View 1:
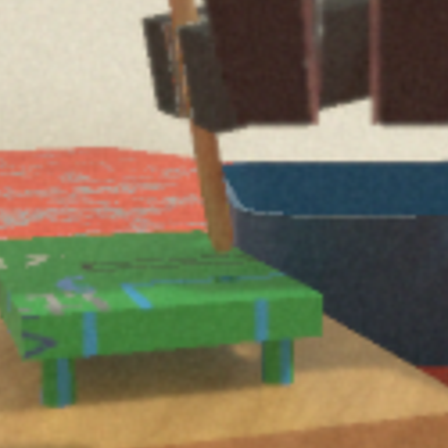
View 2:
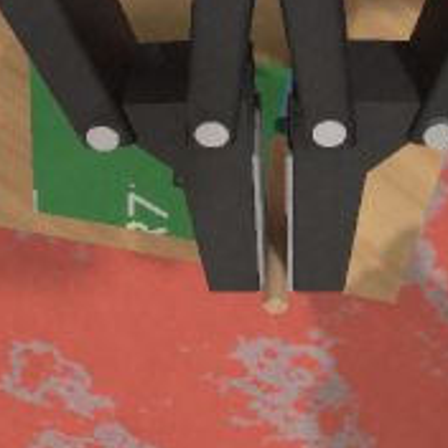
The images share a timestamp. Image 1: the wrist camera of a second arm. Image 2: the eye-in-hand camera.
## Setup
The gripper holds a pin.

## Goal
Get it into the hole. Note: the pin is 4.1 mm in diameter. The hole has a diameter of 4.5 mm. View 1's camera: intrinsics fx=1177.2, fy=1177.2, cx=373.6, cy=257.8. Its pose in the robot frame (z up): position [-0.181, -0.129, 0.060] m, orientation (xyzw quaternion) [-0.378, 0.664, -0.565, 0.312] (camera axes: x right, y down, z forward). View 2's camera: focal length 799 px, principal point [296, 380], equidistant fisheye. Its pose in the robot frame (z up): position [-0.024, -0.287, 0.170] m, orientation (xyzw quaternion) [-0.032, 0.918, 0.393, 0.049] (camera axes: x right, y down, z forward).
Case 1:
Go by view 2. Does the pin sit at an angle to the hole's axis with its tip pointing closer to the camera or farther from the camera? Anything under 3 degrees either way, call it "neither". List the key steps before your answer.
If it were straight, the pin would be seen about 30° from end-on
It's seen about 41° from end-on
Its tail end leans 41 - 30 = 11° farther from the camera, so its tip points closer to the camera
So: Closer

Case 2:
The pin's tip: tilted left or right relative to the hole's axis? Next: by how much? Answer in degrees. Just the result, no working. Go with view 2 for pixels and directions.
9 degrees left

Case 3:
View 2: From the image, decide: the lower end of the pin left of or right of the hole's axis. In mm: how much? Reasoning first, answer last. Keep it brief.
Tip at [279, 138], hole at [284, 126]
Gap along the axis ≈ 4.8 mm
Pushed straight in, it lands at [282, 127]
Its miss has a component of 1.7 px left
Scale that way ≈ 4.84 px/mm
Offset = 1.7 / 4.84 = 0.4 mm
So: 0.4 mm left
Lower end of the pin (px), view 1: [223, 250]
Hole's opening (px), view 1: [226, 279]
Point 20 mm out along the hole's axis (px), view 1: [225, 157]
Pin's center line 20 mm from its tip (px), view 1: [203, 133]
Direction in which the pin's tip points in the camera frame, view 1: [0.11, 0.92, 0.37]
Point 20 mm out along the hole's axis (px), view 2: [270, 175]
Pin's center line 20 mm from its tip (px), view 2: [277, 208]
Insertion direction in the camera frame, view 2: [0.12, -0.72, 0.69]
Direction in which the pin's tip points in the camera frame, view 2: [0.00, -0.85, 0.52]
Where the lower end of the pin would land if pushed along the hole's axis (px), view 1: [223, 278]

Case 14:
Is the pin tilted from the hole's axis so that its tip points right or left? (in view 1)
Right

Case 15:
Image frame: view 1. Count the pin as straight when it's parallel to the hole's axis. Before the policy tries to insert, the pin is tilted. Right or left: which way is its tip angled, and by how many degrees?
Right, 8 degrees

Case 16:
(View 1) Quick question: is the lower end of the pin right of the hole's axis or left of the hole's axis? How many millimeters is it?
0.5 mm left
